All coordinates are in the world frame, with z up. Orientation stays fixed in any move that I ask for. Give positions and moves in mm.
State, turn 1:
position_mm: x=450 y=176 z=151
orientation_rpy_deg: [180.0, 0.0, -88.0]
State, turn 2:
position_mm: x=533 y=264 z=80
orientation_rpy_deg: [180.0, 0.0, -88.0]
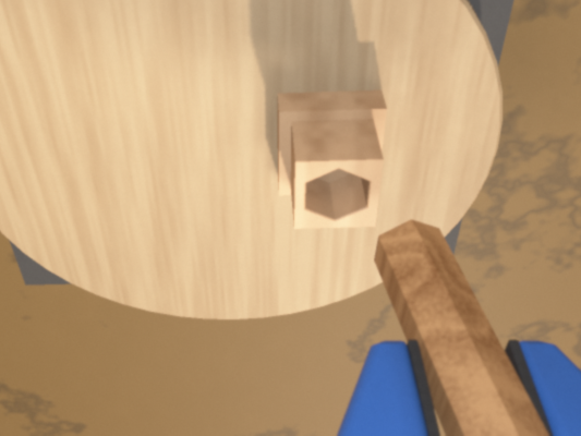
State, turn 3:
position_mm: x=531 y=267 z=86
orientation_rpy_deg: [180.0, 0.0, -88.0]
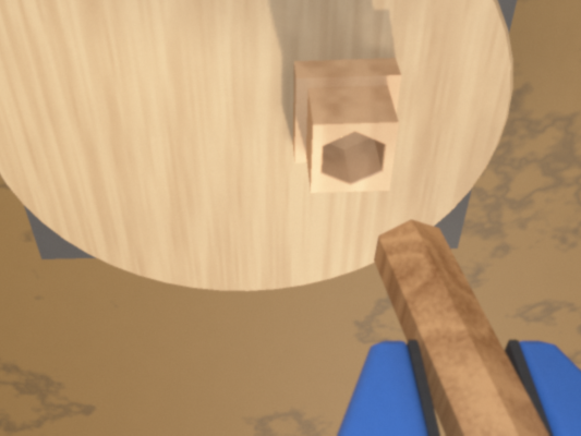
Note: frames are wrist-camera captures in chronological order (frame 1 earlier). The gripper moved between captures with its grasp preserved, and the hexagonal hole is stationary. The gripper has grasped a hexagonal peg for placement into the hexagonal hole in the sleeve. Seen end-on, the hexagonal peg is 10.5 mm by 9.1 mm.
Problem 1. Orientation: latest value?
[180.0, 0.0, -88.0]
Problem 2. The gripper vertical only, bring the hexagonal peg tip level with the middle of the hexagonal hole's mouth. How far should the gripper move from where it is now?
x=0 y=0 z=-16
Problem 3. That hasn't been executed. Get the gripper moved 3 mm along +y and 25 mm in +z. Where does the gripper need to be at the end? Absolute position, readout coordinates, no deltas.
x=531 y=270 z=111
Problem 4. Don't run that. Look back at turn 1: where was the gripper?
x=450 y=176 z=151
